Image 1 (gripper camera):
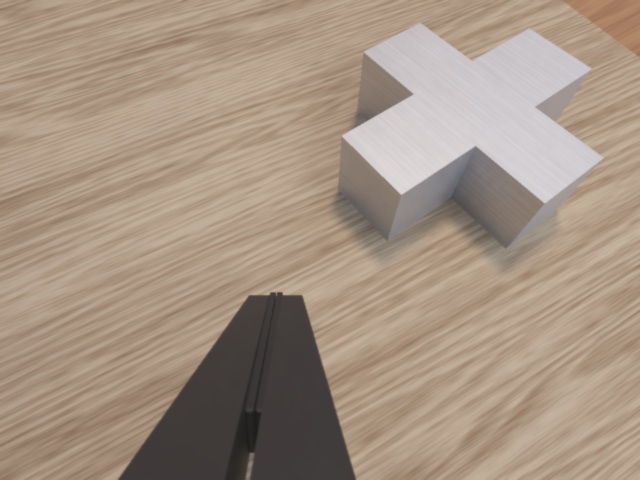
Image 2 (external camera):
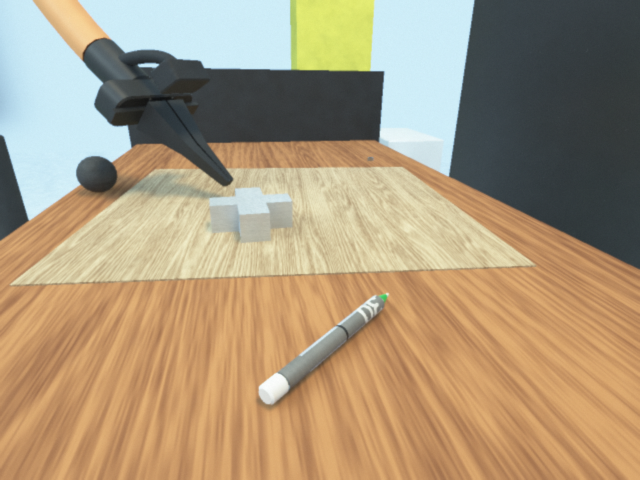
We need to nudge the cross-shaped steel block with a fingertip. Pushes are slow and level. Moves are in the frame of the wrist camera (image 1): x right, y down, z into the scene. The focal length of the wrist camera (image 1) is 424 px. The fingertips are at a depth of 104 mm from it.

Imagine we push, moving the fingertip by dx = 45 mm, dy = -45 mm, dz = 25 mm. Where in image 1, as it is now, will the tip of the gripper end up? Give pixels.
(433, 147)

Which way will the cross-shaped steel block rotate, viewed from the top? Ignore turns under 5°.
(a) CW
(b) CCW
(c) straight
c
